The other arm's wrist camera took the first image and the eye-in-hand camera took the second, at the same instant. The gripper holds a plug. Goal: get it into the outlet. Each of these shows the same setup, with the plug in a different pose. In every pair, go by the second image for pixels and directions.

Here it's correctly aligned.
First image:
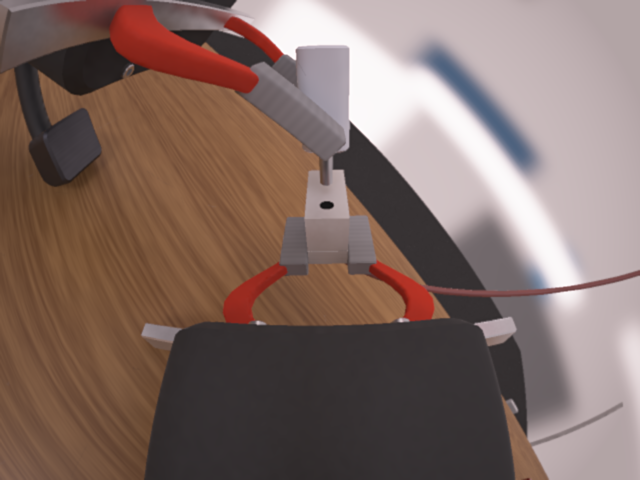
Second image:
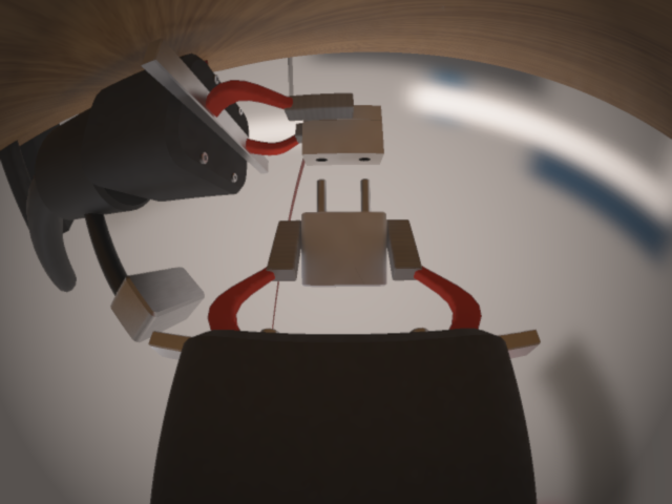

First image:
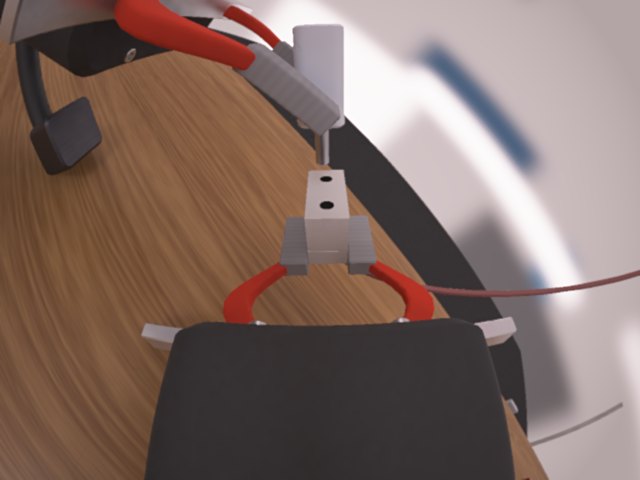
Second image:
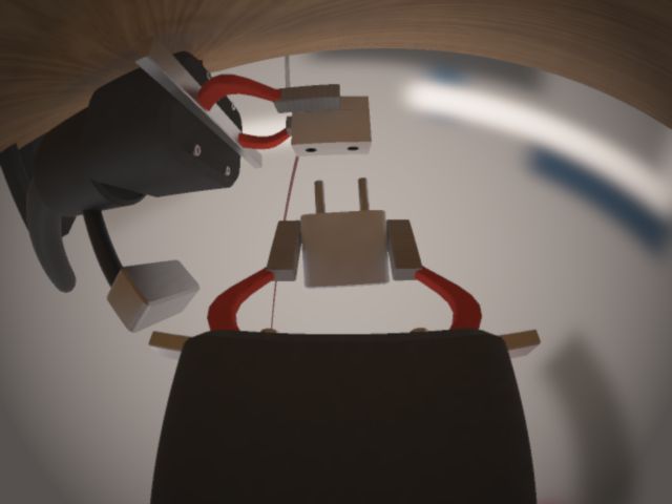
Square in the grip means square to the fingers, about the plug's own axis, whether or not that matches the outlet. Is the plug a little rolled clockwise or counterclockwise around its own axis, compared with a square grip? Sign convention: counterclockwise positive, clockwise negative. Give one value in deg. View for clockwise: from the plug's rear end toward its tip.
0

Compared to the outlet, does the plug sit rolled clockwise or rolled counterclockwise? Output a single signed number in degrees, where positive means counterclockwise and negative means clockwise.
0

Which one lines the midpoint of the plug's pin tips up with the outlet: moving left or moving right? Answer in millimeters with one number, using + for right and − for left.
-3.6

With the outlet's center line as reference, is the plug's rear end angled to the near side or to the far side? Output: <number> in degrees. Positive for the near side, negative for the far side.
0

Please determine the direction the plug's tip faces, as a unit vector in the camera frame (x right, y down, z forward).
[-0.06, -1.00, -0.01]

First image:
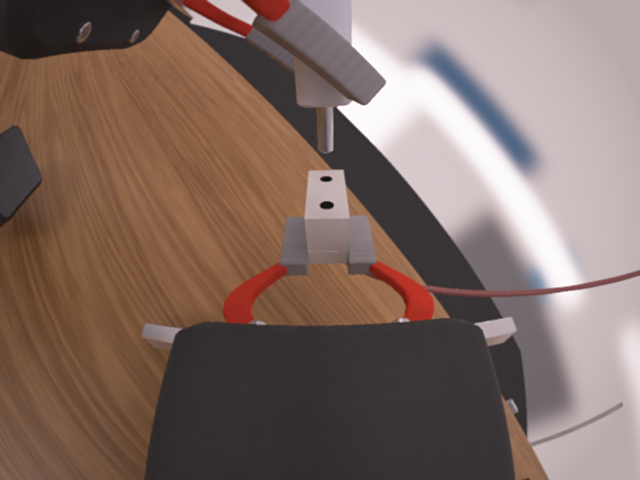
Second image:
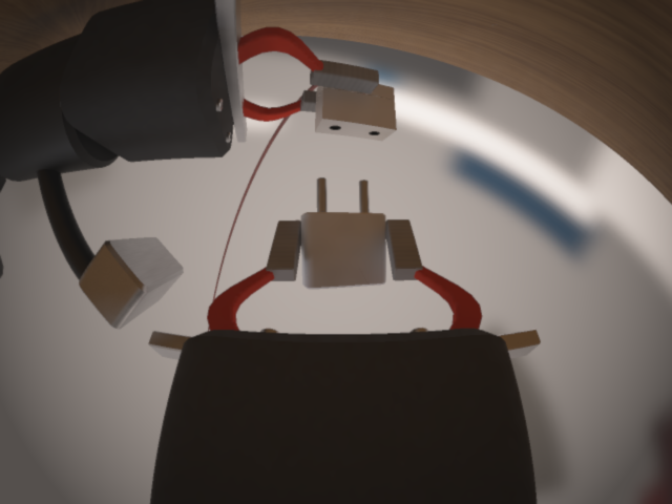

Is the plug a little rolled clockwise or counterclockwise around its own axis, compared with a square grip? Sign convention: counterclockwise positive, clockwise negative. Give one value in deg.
-17

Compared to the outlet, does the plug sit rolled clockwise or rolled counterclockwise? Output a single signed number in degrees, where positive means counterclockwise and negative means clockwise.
0

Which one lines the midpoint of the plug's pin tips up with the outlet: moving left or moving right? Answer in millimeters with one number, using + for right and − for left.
5.4

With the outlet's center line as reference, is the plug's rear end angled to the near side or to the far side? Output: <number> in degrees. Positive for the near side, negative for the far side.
-1

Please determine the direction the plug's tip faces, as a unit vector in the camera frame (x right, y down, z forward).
[-0.01, -1.00, -0.05]

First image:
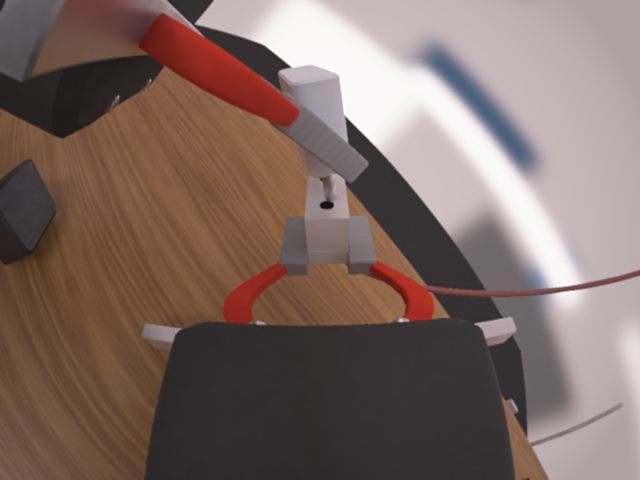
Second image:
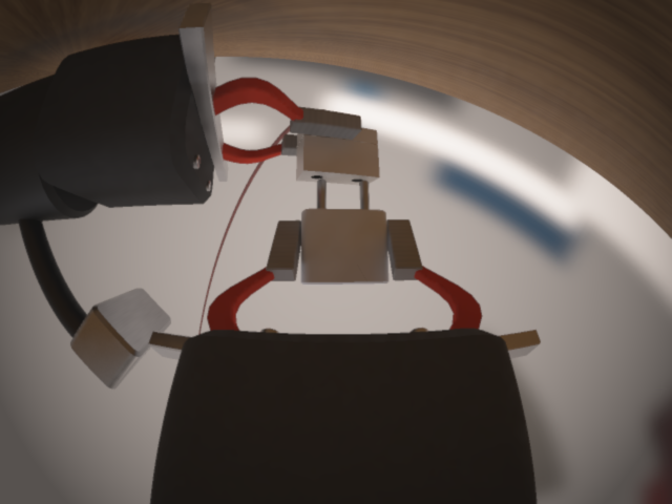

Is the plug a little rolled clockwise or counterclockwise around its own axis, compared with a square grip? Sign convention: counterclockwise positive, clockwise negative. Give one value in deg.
-6

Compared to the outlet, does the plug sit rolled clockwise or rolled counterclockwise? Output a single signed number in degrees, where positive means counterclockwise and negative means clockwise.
15

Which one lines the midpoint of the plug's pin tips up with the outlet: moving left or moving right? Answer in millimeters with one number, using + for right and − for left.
-2.5

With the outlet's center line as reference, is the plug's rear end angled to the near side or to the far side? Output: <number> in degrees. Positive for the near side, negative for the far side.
7

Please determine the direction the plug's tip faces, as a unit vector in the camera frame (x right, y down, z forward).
[-0.01, -0.99, 0.14]

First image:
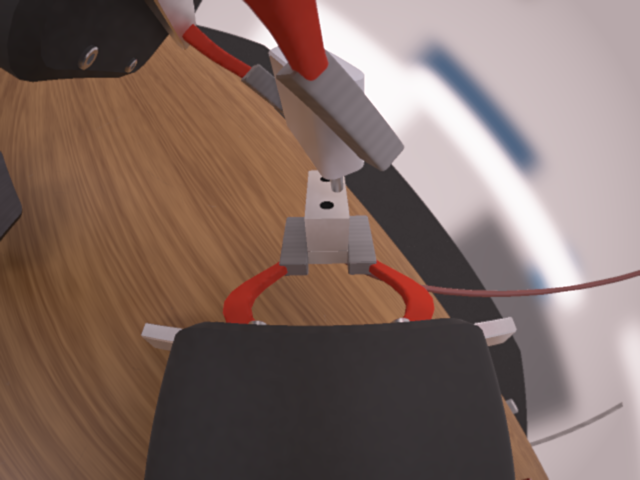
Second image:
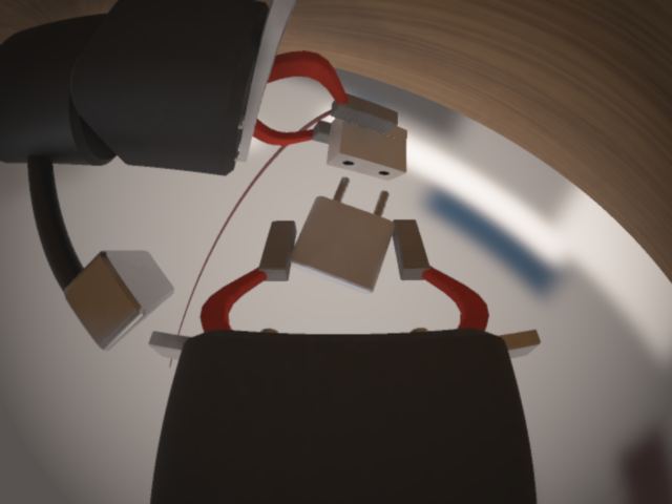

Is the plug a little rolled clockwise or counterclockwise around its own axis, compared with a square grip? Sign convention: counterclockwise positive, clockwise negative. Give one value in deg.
-3

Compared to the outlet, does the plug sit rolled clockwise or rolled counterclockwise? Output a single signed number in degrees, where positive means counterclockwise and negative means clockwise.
24

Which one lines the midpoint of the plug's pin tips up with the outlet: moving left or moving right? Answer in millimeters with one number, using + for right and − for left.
-0.1

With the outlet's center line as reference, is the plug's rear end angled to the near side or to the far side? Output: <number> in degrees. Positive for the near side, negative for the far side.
12

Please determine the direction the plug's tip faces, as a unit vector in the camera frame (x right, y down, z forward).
[0.35, -0.90, 0.25]
